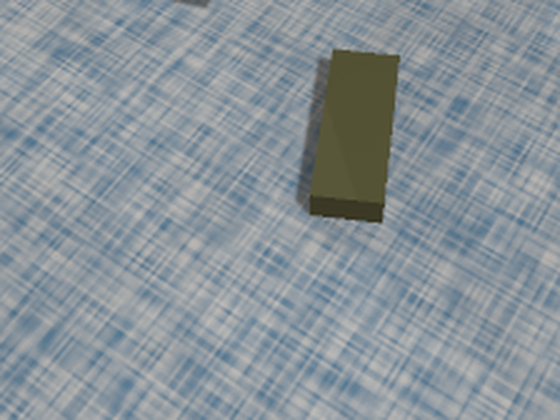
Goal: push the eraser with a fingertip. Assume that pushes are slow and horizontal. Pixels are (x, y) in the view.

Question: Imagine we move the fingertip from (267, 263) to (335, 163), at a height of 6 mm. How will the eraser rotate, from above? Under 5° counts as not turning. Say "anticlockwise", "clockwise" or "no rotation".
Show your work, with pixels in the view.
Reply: In the view, it goes mostly up.
The center of mass is at (356, 132).
The push's line passes through the center of mass.
Pushing up, through the center of mass, slides it with almost no turn.
Answer: no rotation
